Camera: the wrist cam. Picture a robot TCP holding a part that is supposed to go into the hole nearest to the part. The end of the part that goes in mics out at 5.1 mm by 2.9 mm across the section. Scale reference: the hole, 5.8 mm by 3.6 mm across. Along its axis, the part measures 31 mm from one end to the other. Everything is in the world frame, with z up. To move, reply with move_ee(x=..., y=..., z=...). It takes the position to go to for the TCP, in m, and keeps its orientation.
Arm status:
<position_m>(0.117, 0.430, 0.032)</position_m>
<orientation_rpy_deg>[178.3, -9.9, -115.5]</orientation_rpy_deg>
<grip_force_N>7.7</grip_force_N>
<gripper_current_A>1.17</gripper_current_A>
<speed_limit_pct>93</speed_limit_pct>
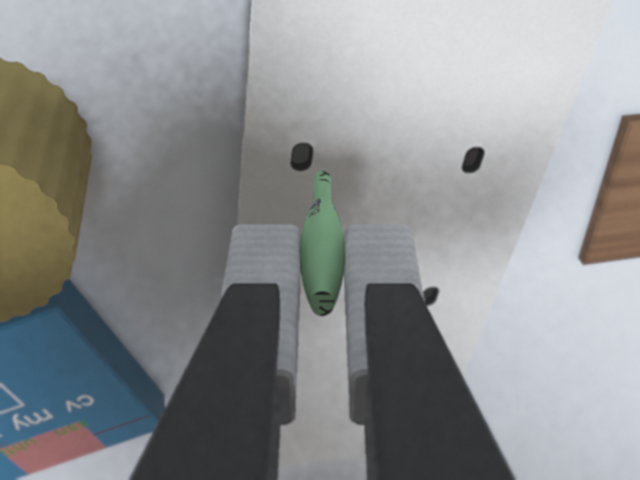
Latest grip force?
7.7 N
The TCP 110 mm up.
move_ee(x=0.117, y=0.430, z=0.142)
